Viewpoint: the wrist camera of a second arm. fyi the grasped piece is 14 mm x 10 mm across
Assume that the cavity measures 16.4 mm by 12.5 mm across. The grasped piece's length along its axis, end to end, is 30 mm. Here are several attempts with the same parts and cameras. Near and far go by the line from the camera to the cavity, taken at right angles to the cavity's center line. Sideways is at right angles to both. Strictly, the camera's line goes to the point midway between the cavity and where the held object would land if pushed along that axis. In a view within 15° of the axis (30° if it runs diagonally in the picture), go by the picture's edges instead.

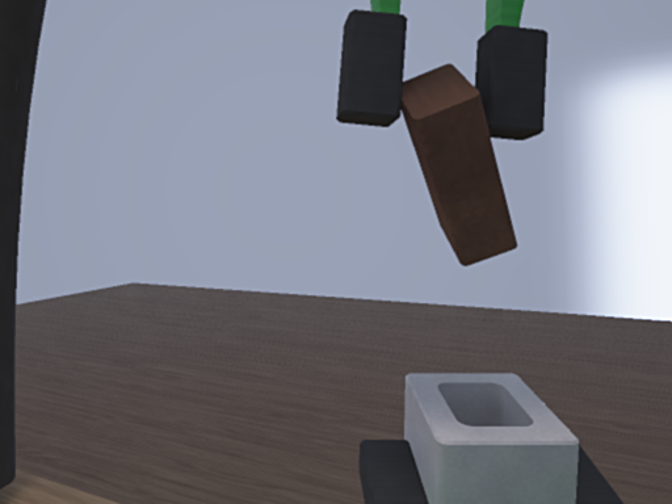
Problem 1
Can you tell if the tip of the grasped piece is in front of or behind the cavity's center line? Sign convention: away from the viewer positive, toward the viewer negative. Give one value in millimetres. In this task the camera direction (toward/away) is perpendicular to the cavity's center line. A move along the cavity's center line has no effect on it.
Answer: 6.2

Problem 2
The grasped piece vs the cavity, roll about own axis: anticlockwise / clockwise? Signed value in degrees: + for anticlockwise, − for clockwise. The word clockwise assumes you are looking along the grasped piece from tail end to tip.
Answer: -0.9

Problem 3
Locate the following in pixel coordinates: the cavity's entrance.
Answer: (482, 402)

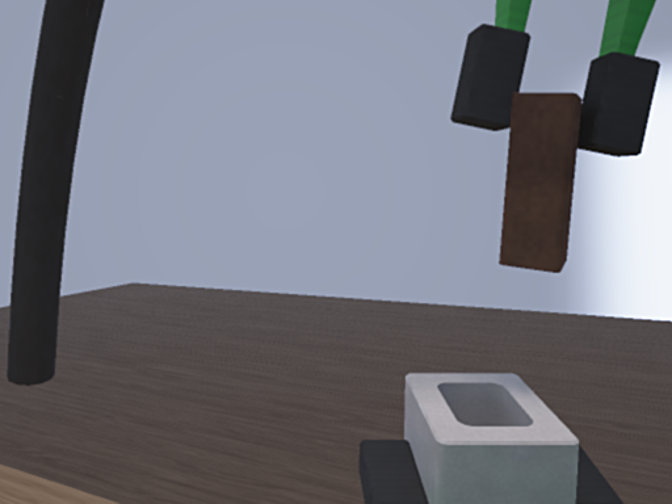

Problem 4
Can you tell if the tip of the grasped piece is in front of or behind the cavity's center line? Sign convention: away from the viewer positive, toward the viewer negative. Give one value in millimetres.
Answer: 11.1

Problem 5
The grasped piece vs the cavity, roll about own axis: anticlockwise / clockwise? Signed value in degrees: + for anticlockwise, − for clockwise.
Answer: -30.2

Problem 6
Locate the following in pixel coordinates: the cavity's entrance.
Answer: (482, 402)

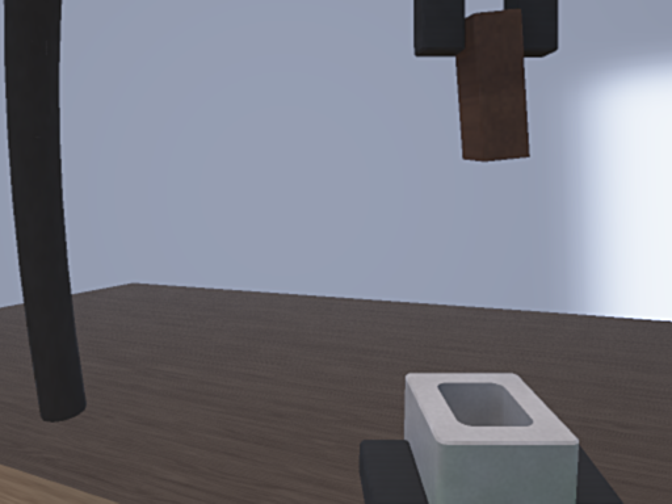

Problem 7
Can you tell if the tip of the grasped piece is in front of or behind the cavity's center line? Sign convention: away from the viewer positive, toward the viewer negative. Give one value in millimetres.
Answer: 32.1

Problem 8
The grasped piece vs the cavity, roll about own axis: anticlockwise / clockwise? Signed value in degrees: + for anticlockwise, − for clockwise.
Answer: 2.5

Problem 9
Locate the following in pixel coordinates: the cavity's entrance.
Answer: (482, 402)

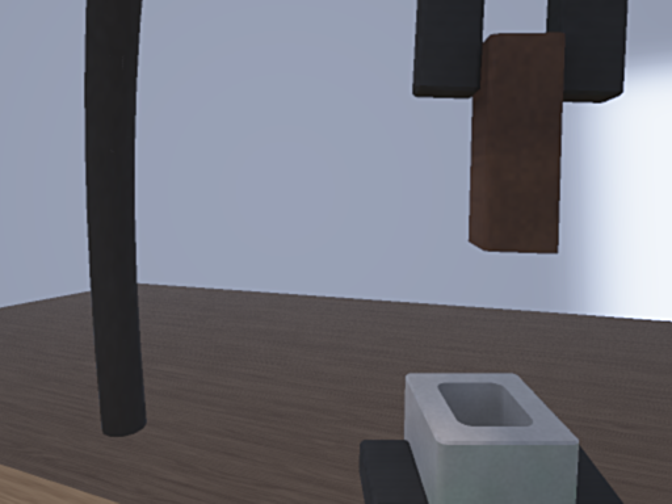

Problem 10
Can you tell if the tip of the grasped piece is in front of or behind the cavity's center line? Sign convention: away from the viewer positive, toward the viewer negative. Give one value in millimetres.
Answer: -11.1

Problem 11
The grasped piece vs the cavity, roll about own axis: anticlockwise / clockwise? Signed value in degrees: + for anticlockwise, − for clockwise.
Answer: -7.7

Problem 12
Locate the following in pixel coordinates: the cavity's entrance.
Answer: (482, 402)

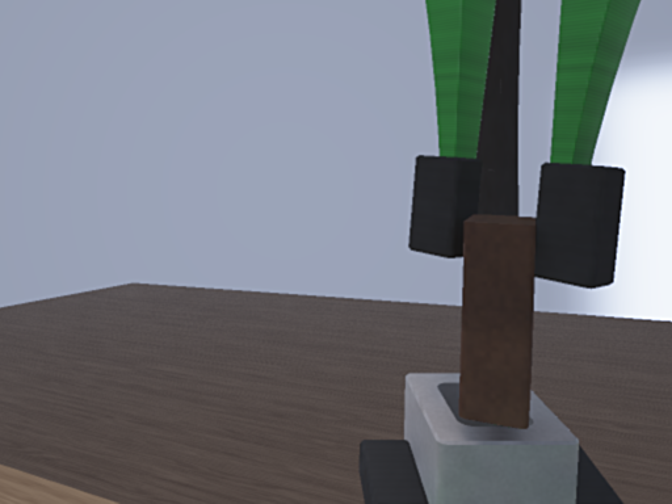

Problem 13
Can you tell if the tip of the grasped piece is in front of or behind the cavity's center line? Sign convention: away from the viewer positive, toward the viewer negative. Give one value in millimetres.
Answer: -7.3

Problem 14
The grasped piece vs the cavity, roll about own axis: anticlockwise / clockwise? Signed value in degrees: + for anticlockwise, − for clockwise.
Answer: -23.9

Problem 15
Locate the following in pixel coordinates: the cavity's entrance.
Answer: (482, 402)

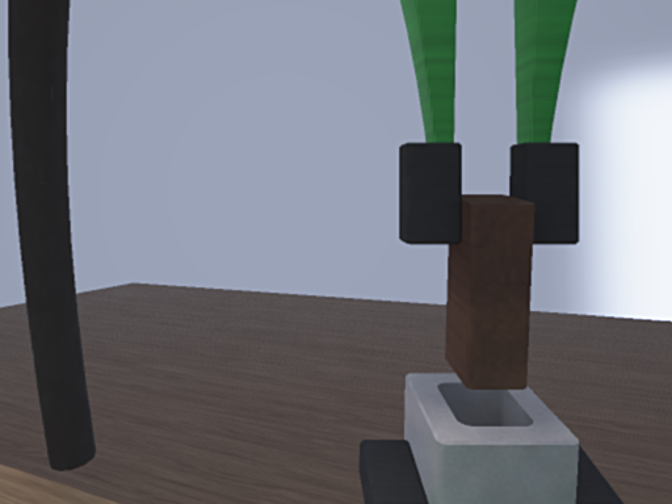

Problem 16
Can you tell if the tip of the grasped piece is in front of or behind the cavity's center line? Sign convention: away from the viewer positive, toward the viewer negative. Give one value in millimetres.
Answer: 0.0

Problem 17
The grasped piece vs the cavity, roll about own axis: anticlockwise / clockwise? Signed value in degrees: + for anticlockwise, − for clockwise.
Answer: 0.0

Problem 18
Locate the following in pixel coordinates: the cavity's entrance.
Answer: (482, 402)
